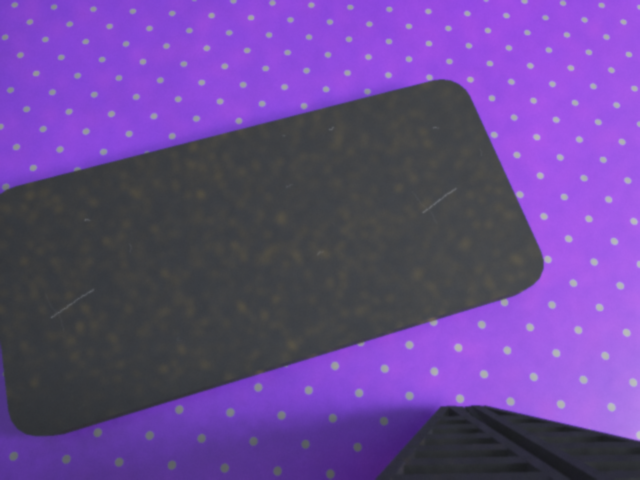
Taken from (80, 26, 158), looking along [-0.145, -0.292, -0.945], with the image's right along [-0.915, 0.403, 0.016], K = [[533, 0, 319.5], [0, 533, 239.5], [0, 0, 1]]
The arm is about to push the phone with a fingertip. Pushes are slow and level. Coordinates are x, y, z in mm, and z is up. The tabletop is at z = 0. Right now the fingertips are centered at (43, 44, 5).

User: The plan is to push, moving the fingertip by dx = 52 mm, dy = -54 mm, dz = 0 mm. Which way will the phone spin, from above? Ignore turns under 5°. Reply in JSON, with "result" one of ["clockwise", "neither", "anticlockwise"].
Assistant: {"result": "clockwise"}
